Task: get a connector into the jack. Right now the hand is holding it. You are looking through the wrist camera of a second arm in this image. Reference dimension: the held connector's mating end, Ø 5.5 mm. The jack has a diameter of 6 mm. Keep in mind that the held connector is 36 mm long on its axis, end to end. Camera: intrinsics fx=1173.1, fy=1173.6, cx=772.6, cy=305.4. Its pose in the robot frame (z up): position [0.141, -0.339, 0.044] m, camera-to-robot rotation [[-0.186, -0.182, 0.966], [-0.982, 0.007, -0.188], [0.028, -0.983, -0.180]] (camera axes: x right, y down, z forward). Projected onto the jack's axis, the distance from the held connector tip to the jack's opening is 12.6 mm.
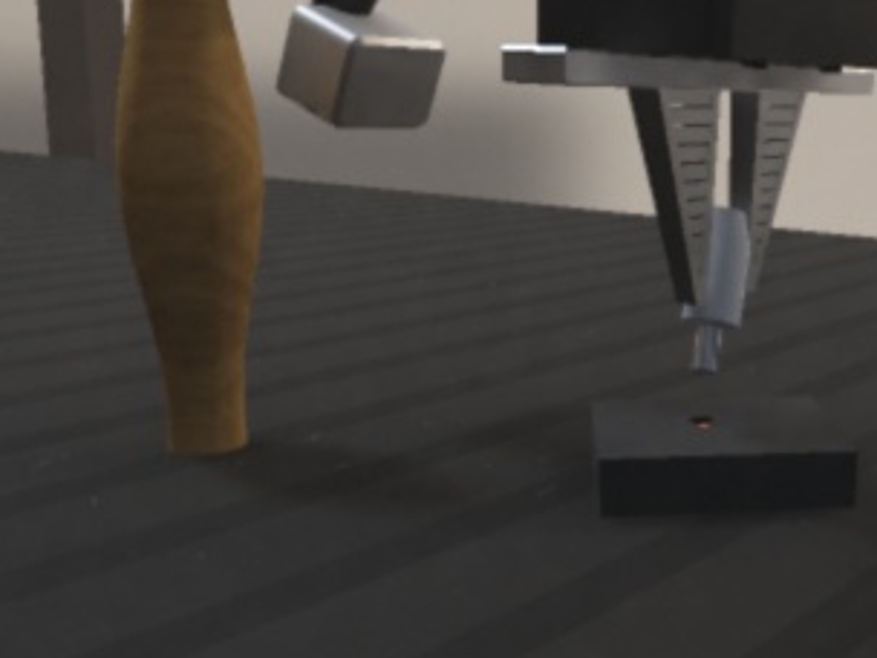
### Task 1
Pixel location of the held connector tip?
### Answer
(703, 374)
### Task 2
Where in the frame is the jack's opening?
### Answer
(700, 420)
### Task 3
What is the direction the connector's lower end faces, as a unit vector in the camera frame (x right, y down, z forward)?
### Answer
[-0.13, 0.97, -0.19]
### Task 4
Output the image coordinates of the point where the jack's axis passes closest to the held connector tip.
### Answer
(701, 365)
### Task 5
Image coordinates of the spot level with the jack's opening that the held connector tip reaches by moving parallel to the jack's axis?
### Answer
(702, 431)
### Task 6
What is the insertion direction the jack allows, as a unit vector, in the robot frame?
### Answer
[0.00, 0.00, -1.00]
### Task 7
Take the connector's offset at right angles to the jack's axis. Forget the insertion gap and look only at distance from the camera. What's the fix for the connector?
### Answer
Move it away from the camera.
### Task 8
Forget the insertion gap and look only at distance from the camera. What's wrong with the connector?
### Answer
Too close to the camera.
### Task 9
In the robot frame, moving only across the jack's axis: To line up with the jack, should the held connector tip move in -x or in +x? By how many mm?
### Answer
+x, 8.5 mm
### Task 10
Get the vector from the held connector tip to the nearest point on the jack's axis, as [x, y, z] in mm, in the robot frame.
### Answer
[8.5, -0.7, 0.0]
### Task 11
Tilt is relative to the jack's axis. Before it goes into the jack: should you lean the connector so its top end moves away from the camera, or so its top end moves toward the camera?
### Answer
toward
